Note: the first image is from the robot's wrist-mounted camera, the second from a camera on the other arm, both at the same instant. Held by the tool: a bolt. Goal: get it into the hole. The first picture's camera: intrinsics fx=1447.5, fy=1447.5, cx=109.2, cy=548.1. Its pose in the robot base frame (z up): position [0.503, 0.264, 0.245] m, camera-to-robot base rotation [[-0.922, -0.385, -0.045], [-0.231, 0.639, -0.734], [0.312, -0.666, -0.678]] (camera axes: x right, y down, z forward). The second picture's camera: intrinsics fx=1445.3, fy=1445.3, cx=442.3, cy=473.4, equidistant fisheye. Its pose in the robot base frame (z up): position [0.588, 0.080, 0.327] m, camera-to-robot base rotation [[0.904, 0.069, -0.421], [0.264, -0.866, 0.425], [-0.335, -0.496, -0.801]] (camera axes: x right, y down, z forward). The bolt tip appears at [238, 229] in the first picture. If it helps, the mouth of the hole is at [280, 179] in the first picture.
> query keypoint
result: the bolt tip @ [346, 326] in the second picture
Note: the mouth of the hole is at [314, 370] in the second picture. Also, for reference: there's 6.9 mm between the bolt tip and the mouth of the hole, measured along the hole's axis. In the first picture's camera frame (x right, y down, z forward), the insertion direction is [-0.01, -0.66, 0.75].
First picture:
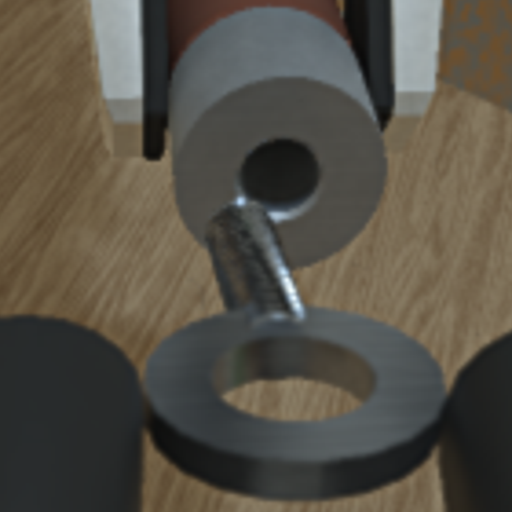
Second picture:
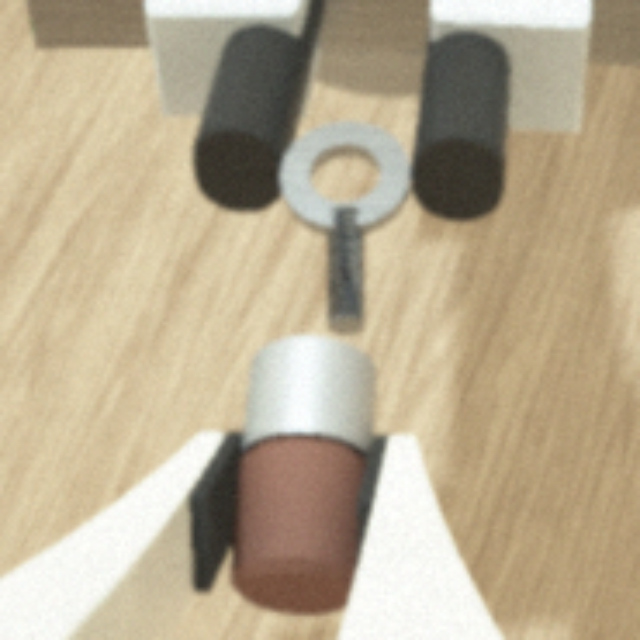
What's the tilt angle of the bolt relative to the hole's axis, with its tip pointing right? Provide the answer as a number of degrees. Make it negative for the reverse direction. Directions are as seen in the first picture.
-4.1
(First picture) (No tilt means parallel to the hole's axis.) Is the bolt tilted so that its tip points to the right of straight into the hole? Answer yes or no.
no
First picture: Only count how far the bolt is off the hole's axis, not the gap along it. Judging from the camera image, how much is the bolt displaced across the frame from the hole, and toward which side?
4 mm toward the left
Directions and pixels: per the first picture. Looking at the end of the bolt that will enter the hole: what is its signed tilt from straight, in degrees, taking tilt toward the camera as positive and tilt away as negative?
-3.2°
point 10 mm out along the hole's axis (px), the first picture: [294, 246]
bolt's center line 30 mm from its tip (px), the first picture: [313, 464]
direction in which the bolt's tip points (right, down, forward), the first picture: [-0.07, -0.61, 0.79]
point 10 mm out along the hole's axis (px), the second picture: [319, 304]
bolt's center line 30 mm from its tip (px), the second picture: [345, 137]
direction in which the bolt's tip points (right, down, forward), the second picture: [0.03, 0.92, -0.39]
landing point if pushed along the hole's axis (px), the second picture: [342, 372]
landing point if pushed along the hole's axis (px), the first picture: [231, 184]
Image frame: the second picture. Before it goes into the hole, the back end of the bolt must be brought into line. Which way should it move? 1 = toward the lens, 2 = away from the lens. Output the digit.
2
